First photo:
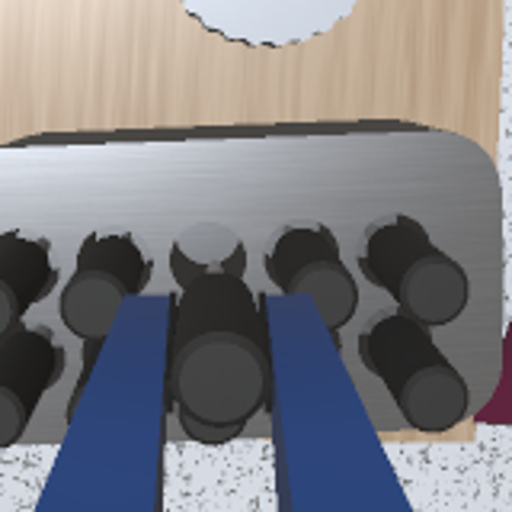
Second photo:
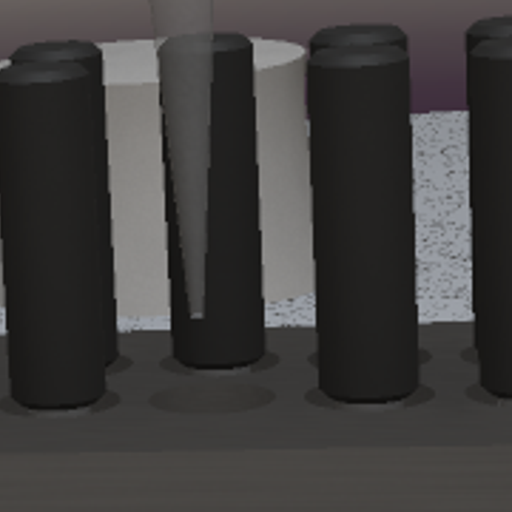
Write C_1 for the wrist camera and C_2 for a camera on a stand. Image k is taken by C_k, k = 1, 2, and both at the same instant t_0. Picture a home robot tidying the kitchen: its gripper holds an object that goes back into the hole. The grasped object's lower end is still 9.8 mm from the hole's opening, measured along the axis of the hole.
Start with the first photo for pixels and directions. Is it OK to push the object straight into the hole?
Yes. It's lined up and straight, so guide it straight in.
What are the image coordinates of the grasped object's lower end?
(214, 263)
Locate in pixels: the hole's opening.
(208, 260)
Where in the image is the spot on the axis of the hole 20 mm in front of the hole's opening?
(208, 280)
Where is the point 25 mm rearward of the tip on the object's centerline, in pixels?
(216, 291)
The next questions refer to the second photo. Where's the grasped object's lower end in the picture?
(196, 316)
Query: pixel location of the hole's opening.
(211, 398)
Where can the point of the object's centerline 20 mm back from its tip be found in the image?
(188, 140)
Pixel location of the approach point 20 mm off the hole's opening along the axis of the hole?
(203, 225)
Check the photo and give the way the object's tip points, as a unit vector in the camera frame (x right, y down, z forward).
[0.09, 0.98, 0.20]
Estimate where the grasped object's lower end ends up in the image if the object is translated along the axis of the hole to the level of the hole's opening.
(200, 400)
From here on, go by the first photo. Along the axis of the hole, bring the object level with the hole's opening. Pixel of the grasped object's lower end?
(214, 254)
